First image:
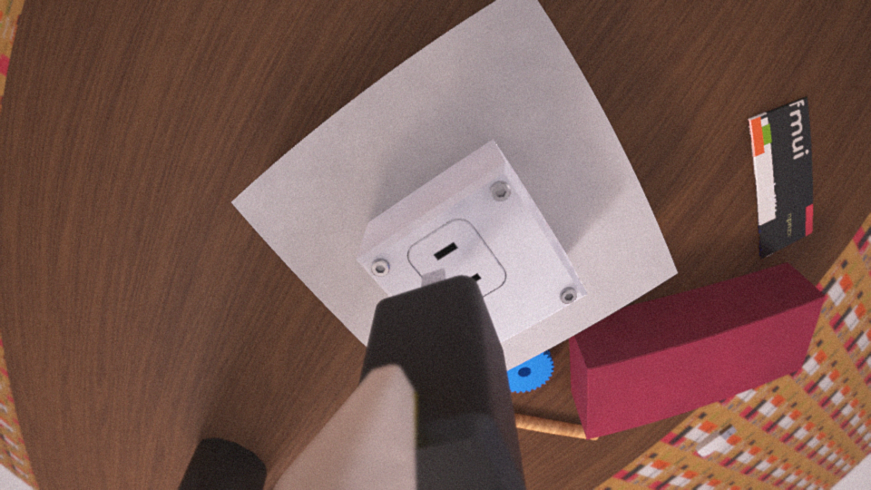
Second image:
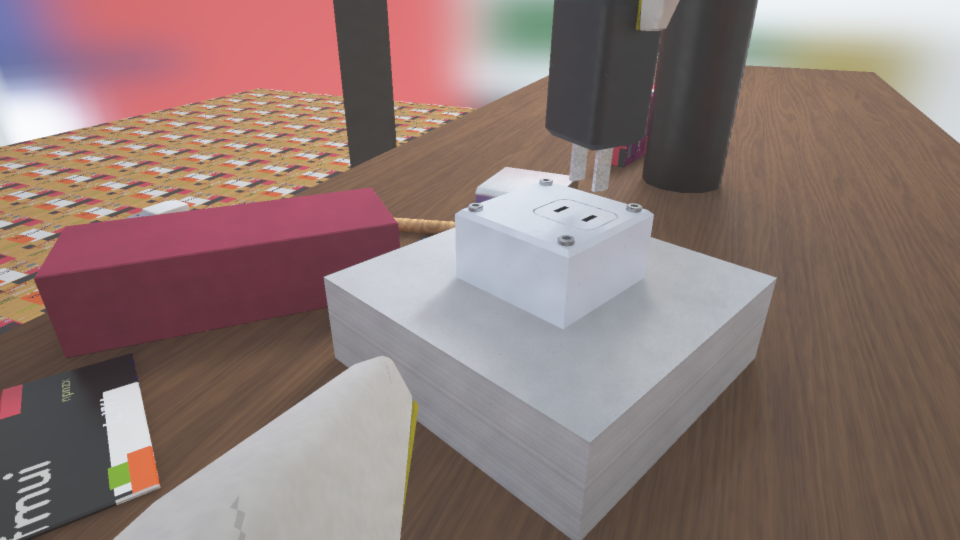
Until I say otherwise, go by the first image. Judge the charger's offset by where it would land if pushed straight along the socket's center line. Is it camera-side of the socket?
No.
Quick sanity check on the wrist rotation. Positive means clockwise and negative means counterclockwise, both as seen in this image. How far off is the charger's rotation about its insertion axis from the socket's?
14°
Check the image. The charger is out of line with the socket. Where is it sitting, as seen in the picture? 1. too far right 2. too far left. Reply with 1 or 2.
2
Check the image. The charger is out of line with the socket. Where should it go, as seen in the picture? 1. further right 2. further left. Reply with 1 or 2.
1
